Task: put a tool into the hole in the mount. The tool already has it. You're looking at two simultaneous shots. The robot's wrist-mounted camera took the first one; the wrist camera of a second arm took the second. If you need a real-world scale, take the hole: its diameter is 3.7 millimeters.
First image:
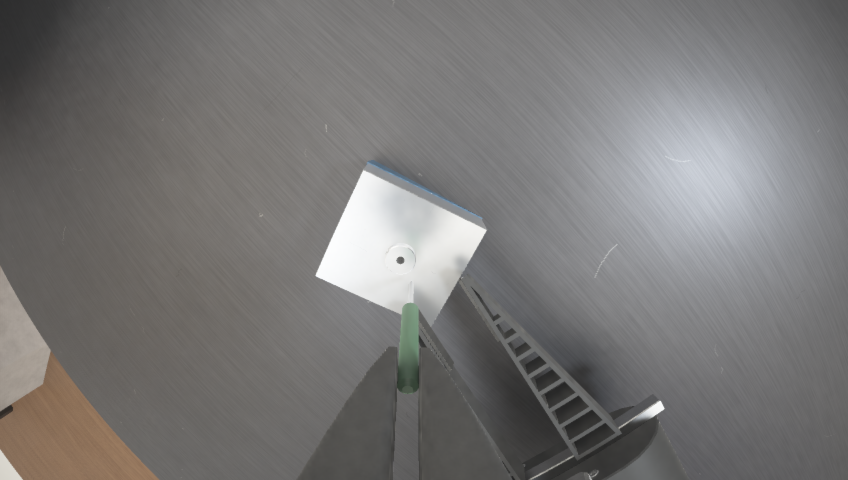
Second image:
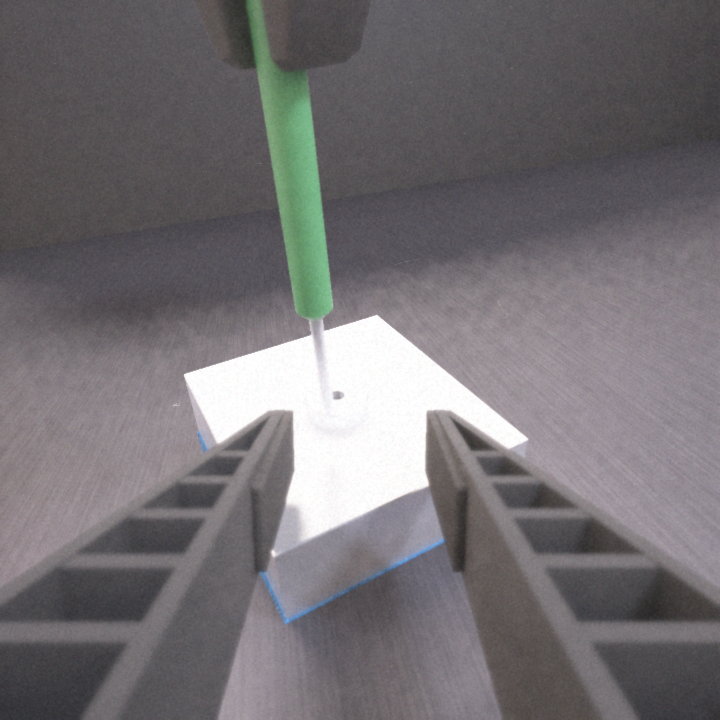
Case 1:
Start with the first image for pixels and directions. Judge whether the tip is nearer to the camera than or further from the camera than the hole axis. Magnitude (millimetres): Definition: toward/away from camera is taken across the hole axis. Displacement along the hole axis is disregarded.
Further, 8 mm
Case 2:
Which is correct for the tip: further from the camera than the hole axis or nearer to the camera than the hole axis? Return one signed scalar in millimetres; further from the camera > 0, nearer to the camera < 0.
8
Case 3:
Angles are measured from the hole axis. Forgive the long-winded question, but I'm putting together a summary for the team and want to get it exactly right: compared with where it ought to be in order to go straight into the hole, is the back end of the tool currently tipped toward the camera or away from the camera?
Away
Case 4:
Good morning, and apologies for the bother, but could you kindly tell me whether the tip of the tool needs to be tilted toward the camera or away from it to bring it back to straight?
Away
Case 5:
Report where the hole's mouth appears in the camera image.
[400, 260]
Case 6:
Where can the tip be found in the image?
[411, 281]
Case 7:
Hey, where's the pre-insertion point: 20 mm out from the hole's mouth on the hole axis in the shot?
[398, 278]
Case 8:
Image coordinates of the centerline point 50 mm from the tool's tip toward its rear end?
[409, 347]
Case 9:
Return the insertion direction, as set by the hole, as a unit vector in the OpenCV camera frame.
[-0.03, -0.31, 0.95]
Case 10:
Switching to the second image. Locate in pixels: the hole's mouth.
[336, 395]
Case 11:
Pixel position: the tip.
[328, 416]
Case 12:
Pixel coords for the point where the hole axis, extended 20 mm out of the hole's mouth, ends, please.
[330, 314]
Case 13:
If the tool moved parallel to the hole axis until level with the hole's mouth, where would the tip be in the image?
[329, 425]
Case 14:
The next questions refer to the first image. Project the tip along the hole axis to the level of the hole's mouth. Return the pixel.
[411, 278]
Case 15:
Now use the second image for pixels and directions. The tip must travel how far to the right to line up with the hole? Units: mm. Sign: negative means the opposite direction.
2
